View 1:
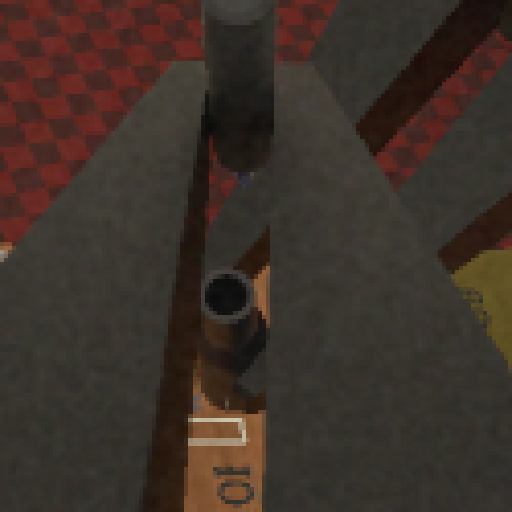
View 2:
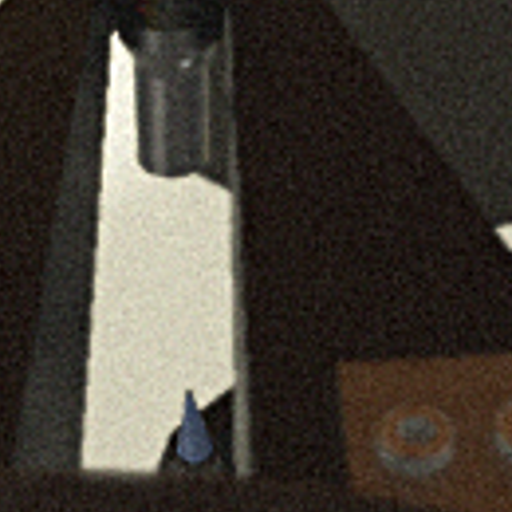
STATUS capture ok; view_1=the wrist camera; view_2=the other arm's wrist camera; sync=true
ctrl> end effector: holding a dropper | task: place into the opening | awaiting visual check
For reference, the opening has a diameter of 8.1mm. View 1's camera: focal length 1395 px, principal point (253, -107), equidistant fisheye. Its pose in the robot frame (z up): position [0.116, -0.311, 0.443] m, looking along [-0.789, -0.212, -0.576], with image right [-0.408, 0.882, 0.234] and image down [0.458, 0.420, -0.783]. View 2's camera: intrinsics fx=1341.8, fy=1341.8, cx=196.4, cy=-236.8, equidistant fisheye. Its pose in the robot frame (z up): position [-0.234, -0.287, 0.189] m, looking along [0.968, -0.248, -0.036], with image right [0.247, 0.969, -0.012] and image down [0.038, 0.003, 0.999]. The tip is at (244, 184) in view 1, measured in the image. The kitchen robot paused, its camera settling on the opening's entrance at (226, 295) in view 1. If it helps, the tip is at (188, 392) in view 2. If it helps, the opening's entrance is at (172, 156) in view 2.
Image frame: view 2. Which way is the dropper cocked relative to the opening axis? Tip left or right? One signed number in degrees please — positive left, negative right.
3.0
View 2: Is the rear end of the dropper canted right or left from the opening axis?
right
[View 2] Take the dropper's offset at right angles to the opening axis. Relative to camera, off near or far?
Near
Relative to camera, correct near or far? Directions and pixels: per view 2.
Far
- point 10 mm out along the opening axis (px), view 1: (224, 277)
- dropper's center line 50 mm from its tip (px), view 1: (240, 50)
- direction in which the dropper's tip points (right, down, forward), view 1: [0.01, 0.52, 0.86]
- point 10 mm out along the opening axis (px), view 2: (173, 207)
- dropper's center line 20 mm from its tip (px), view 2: (196, 460)
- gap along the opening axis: 47.9 mm
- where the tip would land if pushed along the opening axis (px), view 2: (185, 173)
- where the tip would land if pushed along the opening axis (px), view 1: (248, 285)
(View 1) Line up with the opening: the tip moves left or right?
left
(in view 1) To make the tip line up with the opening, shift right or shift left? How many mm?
left, 4.3 mm
